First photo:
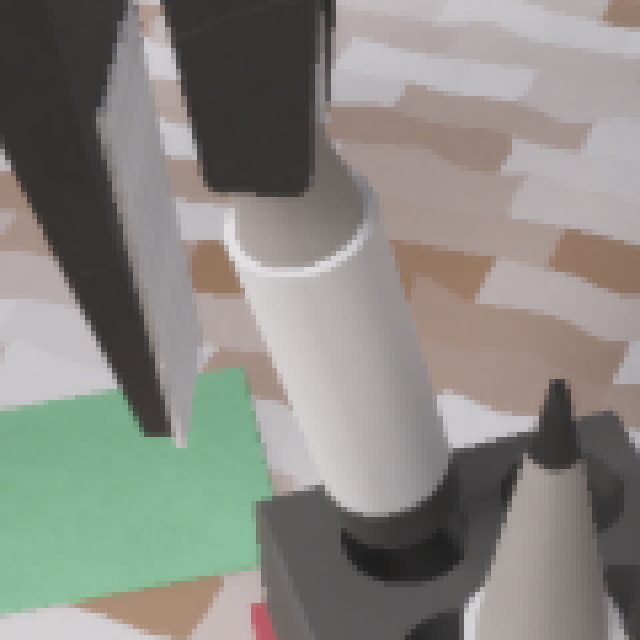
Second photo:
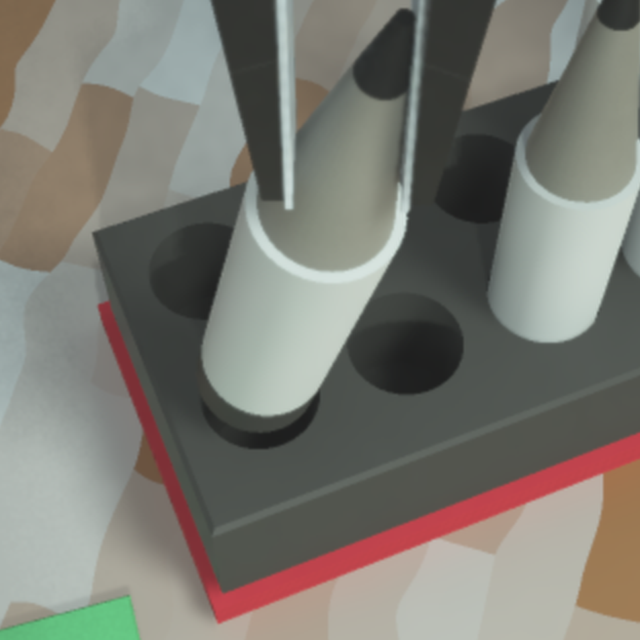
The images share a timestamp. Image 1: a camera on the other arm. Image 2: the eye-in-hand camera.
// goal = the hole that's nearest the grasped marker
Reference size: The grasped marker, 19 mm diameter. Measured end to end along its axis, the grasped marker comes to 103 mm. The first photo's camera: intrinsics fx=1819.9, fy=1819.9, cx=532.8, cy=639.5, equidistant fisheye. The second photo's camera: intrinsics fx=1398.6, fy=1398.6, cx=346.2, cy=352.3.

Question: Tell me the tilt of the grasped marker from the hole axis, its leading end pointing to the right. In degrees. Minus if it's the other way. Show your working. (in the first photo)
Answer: Leading end at [398, 497]
50 mm back along its center line: [323, 283]
If it were straight, that would be at [392, 233]
The difference has a component of 69.4 px to the left
At about 7.86 px/mm, that's 69.4 / 7.86 = 8.8 mm
Its tail end leans asin(8.8 / 50) = 10° that way, so its leading end points to the right
So: 10
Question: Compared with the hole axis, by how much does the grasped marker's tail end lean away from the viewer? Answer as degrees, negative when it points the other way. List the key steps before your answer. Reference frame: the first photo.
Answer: Leading end at [398, 497]
50 mm back along its center line: [323, 283]
If it were straight, that would be at [392, 233]
The difference has a component of 39.9 px toward the viewer
At about 4.98 px/mm, that's 39.9 / 4.98 = 8.0 mm
Its tail end leans asin(8.0 / 50) = 9° that way, so its leading end points away from the viewer
So: -9
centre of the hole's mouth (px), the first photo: [405, 536]
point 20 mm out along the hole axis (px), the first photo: [403, 443]
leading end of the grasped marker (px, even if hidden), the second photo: [256, 375]
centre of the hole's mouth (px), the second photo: [260, 394]
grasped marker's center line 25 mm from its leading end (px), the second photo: [279, 320]
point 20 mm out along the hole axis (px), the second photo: [254, 333]
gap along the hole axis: 8.3 mm
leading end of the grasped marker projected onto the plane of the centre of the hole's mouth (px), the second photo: [258, 400]
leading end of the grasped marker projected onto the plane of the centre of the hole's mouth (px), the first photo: [399, 534]
